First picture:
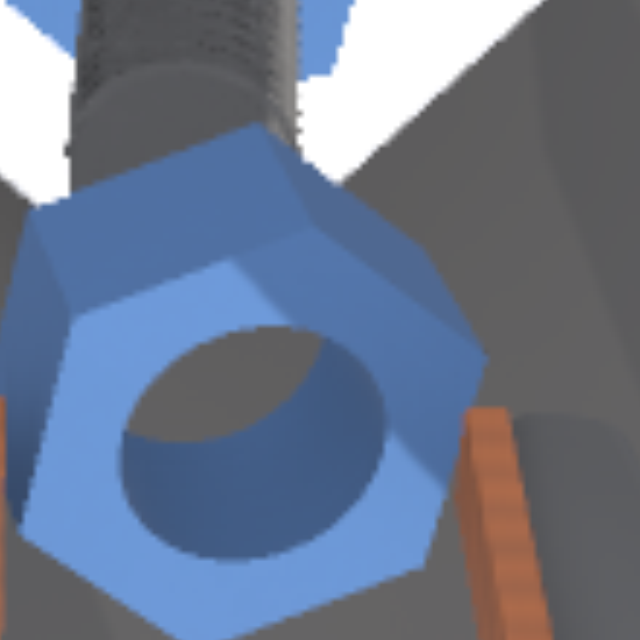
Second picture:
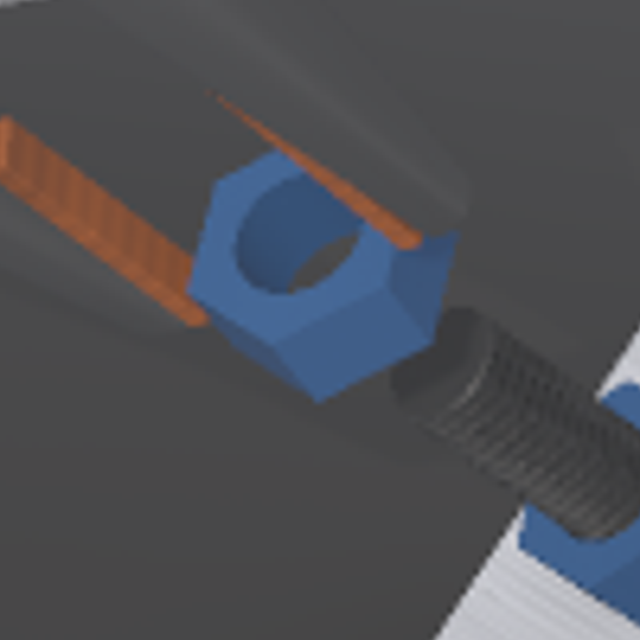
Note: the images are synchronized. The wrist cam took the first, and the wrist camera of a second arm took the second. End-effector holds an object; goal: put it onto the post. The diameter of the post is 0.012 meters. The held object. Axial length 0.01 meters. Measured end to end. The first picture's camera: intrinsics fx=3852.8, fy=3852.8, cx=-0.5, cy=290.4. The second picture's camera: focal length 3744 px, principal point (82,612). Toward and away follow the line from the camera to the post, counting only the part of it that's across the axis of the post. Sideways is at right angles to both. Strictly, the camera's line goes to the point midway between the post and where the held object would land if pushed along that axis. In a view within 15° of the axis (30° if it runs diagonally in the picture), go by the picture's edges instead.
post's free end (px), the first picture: (182,169)
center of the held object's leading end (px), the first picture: (199,330)
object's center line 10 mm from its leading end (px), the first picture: (252,443)
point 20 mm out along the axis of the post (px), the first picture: (173,374)
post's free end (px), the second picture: (438,361)
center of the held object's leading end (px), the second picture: (347,293)
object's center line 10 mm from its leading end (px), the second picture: (299,233)
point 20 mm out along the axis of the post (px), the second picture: (299,261)
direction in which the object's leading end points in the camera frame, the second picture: [0.46, 0.44, 0.77]
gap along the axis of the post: 15 mm
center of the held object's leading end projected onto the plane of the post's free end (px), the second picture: (448,365)
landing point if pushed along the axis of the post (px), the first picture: (203,184)
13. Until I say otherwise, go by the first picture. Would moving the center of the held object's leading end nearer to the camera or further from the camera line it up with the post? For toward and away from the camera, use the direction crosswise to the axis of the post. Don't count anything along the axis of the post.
nearer
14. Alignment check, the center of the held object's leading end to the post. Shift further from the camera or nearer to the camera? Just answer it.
nearer
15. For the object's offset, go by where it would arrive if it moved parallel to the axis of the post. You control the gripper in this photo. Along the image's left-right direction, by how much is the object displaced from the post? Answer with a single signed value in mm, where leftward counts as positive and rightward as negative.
-1 mm
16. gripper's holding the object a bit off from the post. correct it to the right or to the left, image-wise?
to the left
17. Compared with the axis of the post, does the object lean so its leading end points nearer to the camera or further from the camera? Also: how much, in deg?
nearer, 0.4°
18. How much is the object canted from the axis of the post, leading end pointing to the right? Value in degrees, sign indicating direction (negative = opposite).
-14.4
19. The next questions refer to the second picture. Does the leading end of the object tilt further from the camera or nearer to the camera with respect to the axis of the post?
further
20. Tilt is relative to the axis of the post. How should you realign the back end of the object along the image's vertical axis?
Tilt it down
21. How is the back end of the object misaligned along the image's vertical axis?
Tilted up
